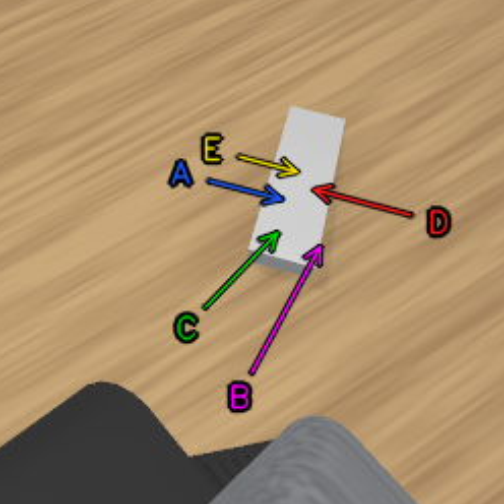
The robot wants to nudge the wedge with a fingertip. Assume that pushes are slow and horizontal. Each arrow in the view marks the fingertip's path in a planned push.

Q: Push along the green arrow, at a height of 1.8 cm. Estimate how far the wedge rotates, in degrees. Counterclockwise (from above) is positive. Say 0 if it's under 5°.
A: 0
